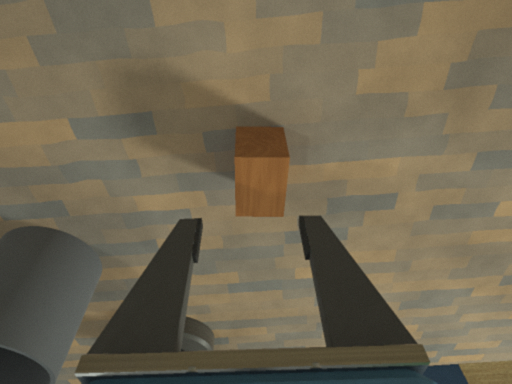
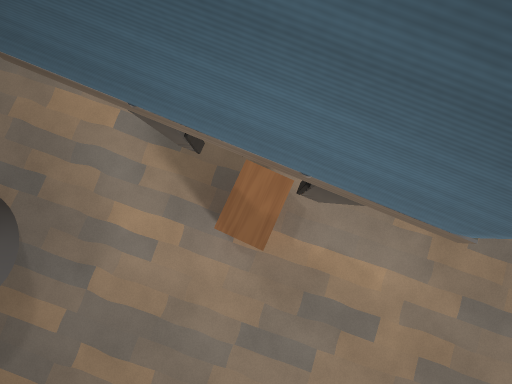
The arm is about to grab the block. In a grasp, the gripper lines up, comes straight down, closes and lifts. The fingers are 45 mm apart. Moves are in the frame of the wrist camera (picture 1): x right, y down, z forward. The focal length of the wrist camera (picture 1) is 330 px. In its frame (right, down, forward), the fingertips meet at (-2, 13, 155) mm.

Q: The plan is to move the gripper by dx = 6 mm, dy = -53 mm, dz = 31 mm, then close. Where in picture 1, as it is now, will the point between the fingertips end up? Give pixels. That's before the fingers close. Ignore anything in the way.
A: (261, 121)

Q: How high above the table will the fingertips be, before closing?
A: 18 mm

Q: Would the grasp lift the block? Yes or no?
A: No

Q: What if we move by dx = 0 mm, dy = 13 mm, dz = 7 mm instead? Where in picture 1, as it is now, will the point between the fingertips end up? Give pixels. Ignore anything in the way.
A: (250, 245)

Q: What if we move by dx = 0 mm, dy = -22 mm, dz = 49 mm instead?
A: (251, 177)
